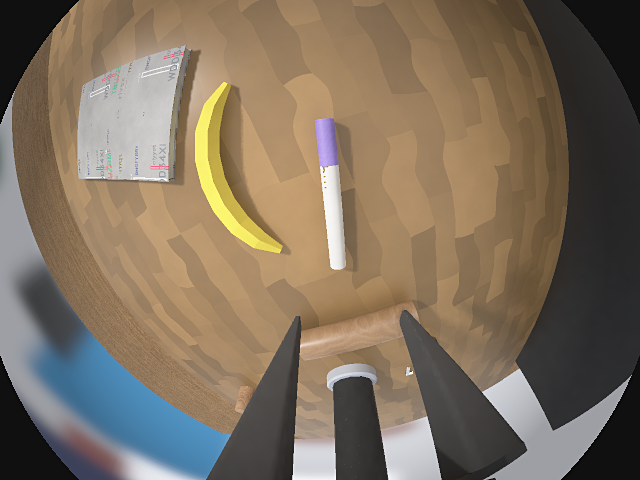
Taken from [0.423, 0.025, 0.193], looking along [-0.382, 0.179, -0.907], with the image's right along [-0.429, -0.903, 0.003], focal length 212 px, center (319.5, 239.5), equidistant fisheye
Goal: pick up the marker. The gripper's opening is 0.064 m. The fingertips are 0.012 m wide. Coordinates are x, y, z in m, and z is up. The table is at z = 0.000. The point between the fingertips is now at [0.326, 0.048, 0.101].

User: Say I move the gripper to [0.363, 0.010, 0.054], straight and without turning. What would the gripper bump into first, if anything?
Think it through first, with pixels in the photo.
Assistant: Path of the gripper's tip: [352, 319] to [374, 219]
Height above the table: 0.101 m to 0.054 m
Nothing is in the way.
Answer: Nothing

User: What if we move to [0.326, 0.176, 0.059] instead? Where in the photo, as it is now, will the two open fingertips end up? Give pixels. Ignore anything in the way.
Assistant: [197, 318] and [253, 324]

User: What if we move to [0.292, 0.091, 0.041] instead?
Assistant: [283, 310] and [347, 309]

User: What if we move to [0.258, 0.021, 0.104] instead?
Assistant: [372, 363] and [443, 351]

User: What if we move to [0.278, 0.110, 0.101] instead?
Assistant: [265, 372] and [339, 373]

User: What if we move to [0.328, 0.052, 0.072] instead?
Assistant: [297, 292] and [383, 289]

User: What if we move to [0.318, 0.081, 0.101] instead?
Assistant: [264, 340] and [357, 339]

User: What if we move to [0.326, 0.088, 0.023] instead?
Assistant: [271, 273] and [336, 272]

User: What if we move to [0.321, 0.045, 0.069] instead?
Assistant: [310, 293] and [393, 289]
